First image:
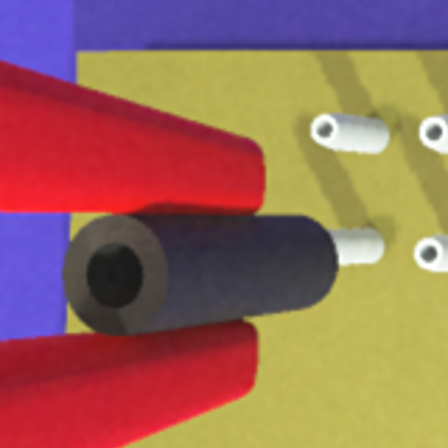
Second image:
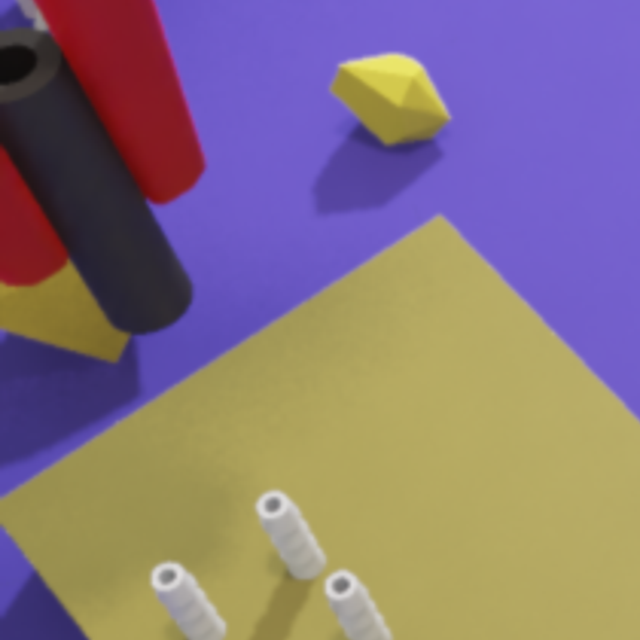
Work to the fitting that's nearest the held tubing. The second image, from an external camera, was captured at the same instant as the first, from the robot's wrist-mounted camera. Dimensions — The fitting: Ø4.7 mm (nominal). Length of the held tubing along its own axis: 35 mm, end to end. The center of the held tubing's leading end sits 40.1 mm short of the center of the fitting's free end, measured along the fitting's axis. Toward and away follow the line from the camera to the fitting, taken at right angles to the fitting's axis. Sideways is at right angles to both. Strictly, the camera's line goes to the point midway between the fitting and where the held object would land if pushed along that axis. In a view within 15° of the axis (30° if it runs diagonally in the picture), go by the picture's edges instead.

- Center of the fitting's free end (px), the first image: (428, 253)
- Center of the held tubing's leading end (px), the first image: (295, 262)
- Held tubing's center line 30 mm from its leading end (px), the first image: (145, 273)
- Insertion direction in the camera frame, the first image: [0.43, 0.02, 0.90]
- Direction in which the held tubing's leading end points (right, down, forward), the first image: [0.38, 0.01, 0.93]
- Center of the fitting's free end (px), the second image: (272, 504)
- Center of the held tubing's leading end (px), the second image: (150, 301)
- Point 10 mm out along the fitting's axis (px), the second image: (247, 462)
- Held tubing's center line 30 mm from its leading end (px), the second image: (31, 101)
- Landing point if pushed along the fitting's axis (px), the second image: (262, 493)
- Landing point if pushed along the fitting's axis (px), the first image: (445, 254)
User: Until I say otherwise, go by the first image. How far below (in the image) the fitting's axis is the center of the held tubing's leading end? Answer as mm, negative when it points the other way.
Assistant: +0.2
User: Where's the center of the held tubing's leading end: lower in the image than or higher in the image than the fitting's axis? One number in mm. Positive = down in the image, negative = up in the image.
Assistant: +0.2
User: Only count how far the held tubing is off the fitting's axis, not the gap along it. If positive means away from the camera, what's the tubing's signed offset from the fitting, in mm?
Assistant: -2.2 mm
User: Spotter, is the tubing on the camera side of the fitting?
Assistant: Yes
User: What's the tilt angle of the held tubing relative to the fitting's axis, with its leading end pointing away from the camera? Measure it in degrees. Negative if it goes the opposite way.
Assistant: +3
